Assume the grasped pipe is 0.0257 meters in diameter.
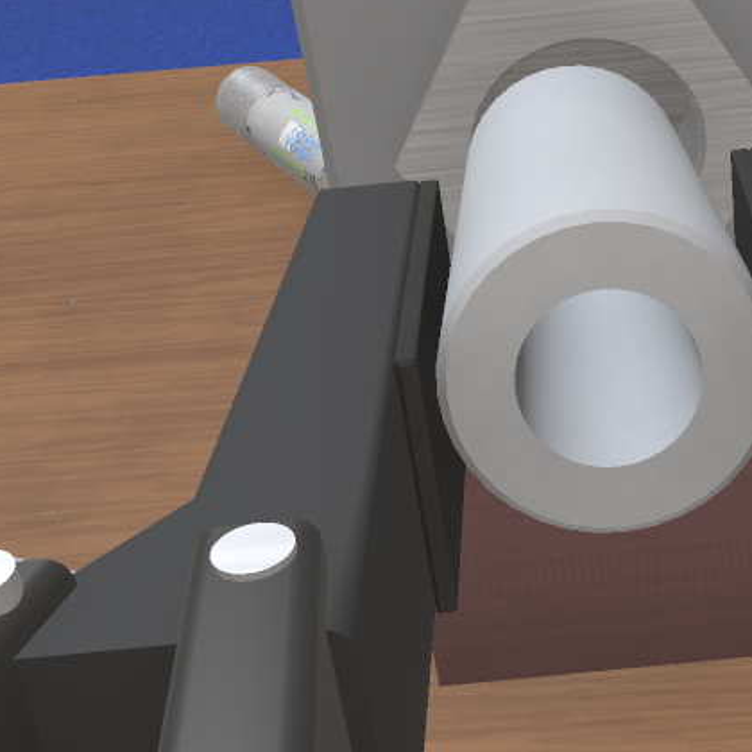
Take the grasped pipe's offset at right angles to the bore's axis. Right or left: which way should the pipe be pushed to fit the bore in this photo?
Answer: It should be pushed to the right.
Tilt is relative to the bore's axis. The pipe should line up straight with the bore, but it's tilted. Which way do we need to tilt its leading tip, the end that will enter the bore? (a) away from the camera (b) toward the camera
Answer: b
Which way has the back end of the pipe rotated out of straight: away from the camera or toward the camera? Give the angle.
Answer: Toward the camera, 15°
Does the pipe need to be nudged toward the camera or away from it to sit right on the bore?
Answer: Toward it
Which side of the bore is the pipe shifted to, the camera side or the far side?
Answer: The far side, 0.7 mm.
